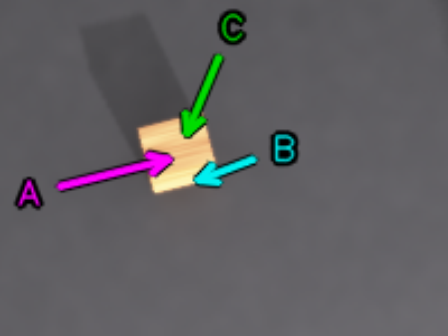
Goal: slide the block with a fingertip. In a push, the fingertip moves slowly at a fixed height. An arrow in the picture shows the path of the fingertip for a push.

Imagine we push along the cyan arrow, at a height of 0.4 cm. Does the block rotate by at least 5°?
Yes.
